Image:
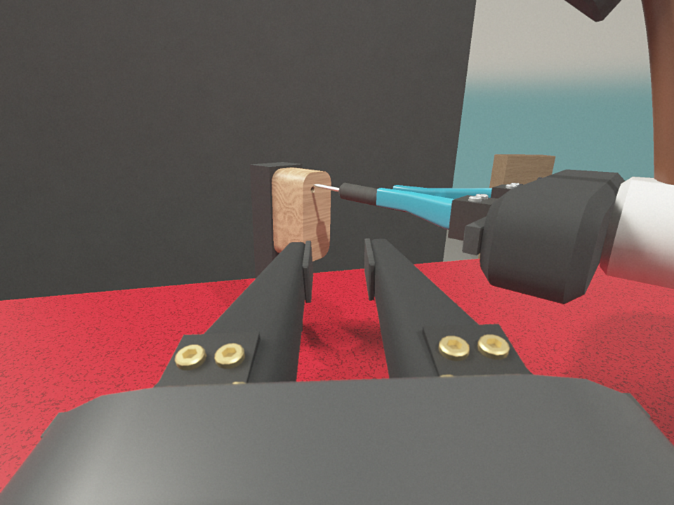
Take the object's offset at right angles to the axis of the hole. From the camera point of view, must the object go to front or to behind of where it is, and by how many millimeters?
To behind, 2.5 mm
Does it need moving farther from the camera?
Yes.
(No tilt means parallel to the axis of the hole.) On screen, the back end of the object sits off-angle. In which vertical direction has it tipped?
Down
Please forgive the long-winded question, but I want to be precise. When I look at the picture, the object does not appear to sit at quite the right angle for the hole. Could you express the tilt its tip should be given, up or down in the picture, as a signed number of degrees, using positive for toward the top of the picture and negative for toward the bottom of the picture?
-2°
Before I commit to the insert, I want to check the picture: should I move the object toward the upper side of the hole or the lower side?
Move it toward the lower side in the picture.
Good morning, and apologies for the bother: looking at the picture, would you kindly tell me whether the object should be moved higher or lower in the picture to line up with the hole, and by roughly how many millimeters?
Lower, by 3.1 mm
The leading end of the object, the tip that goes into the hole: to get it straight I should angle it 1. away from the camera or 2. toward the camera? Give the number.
1
